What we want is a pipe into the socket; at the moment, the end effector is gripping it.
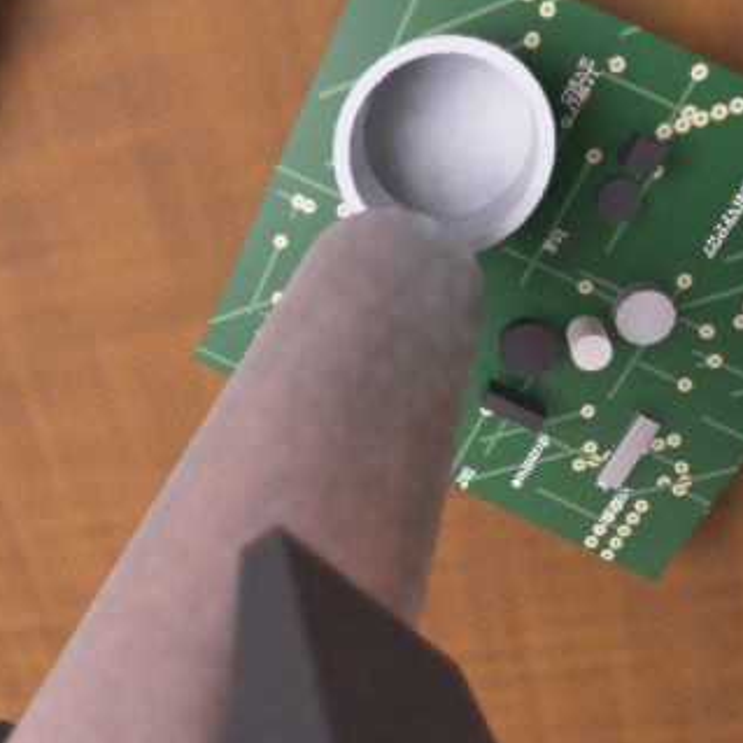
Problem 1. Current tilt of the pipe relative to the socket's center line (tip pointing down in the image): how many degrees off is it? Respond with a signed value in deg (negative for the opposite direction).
-9
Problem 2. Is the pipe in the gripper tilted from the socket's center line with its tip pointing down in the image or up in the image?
Up
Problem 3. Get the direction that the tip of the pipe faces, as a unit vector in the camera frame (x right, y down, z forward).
[0.28, -0.51, 0.81]
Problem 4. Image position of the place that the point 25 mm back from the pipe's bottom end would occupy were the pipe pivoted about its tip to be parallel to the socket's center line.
(363, 386)
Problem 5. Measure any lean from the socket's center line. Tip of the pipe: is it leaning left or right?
Right.
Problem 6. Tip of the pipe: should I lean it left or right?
Left.
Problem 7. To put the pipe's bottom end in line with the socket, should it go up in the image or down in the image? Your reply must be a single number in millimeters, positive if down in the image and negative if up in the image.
-12.6
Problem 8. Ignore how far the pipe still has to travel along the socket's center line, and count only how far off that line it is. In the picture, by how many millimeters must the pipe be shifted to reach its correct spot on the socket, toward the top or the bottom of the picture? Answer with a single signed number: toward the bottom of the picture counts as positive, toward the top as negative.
-12.6 mm
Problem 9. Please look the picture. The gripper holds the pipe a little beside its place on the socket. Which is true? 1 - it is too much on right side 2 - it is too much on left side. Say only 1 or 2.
2
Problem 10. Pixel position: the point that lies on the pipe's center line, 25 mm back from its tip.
(336, 431)
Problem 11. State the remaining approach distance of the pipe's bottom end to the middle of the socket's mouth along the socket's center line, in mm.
Unclear from nearly end-on: roughly 4 to 16 mm. A look from the side would help.
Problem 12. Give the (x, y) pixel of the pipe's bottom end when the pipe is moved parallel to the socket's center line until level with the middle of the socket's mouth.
(397, 273)
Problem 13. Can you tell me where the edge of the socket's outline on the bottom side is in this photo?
(434, 245)
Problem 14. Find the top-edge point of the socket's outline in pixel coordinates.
(448, 51)
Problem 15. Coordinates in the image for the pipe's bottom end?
(389, 298)
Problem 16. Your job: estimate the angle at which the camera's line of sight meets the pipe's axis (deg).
26
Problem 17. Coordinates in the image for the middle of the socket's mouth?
(441, 151)
